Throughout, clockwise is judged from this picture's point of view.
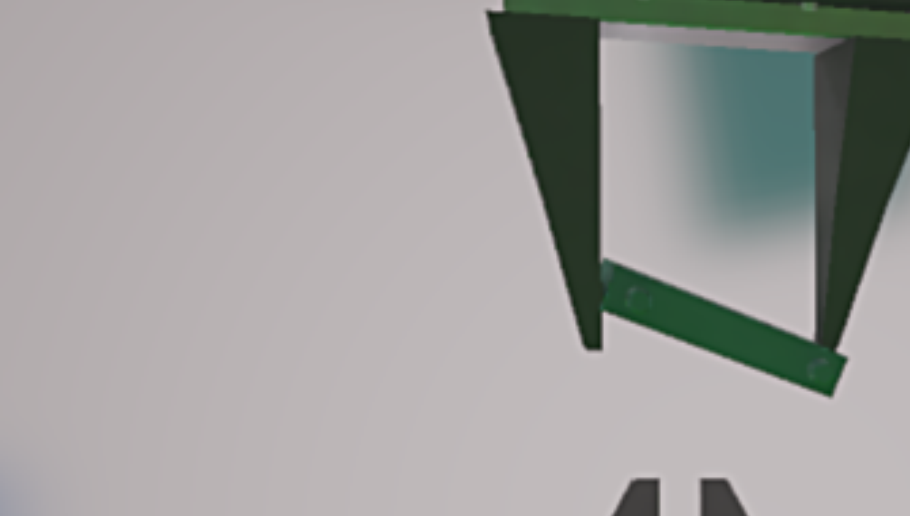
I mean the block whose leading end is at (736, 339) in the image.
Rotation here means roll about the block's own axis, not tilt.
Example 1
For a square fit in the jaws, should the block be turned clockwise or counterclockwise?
counterclockwise
